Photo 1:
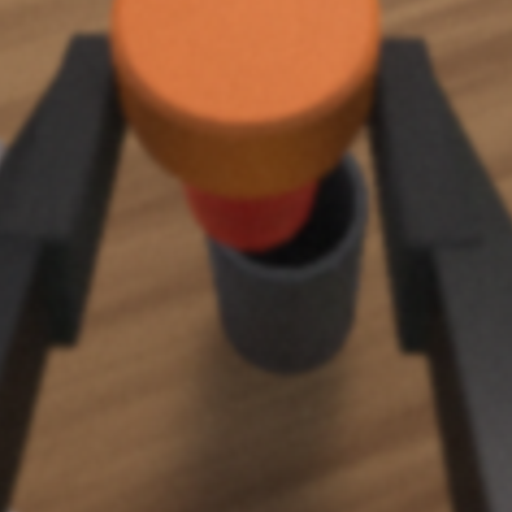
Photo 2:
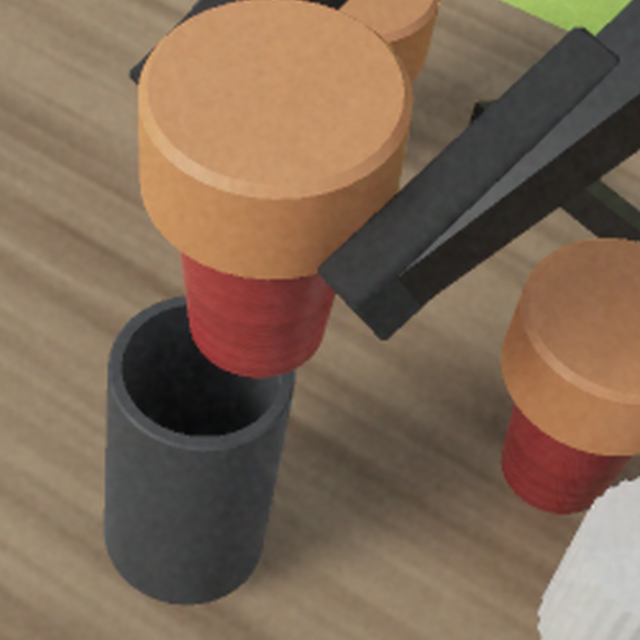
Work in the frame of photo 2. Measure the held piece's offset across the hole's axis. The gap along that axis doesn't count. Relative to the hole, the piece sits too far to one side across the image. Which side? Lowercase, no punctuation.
right
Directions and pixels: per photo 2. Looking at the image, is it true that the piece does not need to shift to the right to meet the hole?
Yes
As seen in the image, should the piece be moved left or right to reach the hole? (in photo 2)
Left
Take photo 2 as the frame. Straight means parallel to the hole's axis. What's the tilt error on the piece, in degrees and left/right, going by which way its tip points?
3° right
